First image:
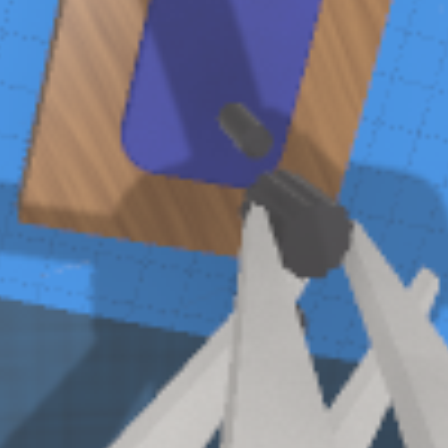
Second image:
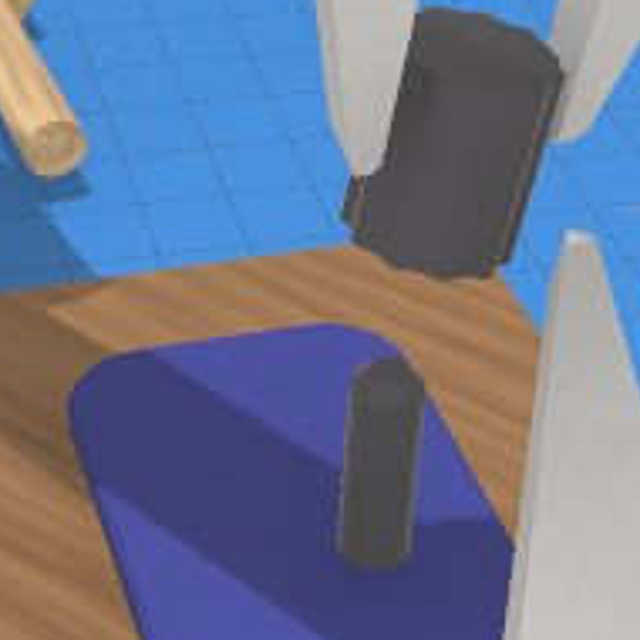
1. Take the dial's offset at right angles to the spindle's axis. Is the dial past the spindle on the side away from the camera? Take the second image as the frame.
No
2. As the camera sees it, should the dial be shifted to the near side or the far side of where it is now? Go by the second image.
the far side
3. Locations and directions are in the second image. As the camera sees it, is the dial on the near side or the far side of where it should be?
the near side
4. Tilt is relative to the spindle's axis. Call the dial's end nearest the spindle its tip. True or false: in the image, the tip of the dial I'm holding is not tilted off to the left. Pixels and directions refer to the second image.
False
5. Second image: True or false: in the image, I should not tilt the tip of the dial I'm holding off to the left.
True
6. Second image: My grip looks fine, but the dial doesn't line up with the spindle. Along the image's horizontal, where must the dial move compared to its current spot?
To the left of it.
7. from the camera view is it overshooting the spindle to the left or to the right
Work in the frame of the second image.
to the right
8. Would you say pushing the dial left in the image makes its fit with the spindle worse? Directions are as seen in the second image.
No
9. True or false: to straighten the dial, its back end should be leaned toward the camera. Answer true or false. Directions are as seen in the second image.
true
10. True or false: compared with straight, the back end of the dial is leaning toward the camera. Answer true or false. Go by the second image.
false
